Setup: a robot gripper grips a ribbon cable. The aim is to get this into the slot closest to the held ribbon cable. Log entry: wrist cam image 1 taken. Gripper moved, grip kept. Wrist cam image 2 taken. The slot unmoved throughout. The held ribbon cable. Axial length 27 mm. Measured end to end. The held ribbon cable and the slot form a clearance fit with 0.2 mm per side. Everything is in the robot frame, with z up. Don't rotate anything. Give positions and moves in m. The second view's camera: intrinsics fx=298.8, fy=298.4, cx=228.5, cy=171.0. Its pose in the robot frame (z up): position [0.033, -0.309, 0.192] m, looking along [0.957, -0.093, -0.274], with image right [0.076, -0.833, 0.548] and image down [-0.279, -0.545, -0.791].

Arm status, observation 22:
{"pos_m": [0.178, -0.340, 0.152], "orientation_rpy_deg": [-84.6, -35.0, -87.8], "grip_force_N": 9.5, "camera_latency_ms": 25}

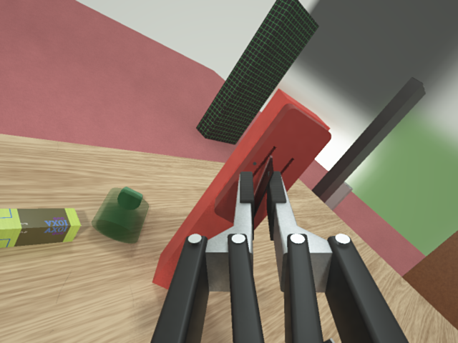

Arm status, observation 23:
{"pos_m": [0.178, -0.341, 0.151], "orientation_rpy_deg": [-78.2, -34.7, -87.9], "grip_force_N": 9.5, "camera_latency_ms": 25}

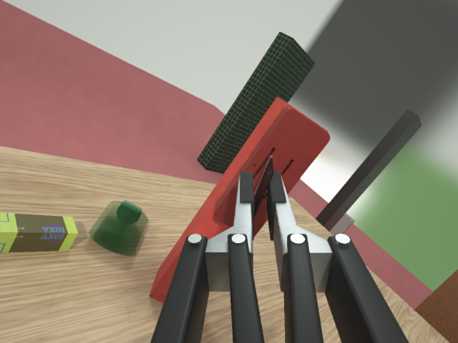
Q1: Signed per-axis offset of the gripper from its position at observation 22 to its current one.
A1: [0.000, -0.001, -0.001]
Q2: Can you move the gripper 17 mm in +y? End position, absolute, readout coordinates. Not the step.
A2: [0.178, -0.324, 0.151]
